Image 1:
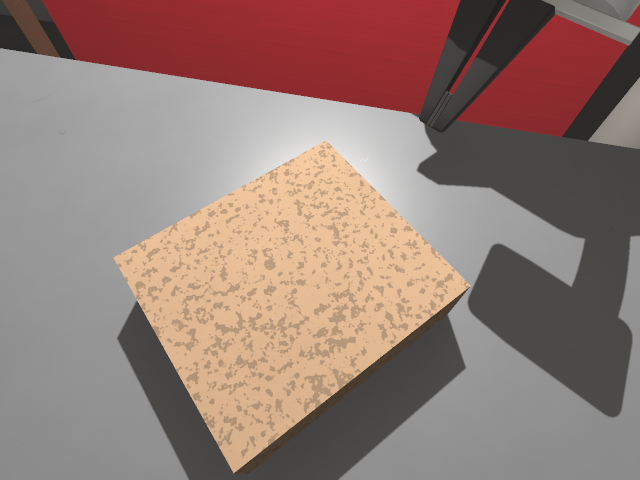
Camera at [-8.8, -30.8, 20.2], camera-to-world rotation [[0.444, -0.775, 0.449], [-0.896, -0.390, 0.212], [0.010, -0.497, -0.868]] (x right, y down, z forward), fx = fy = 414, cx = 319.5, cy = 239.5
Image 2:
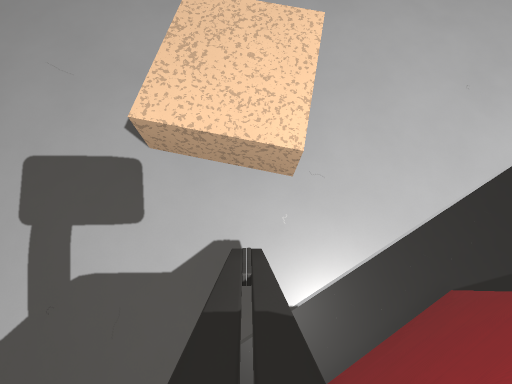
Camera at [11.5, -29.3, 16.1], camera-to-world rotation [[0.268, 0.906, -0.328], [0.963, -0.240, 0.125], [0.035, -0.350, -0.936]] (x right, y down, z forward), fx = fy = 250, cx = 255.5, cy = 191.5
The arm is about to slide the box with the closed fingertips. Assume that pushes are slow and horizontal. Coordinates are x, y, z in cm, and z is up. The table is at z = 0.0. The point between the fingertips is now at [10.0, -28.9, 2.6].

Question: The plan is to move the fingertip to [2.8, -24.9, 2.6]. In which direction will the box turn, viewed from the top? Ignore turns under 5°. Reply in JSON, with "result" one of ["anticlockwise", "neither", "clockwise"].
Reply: {"result": "anticlockwise"}

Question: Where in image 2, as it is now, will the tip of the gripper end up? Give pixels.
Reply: [277, 125]

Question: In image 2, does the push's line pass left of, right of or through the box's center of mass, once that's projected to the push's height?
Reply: Right of it
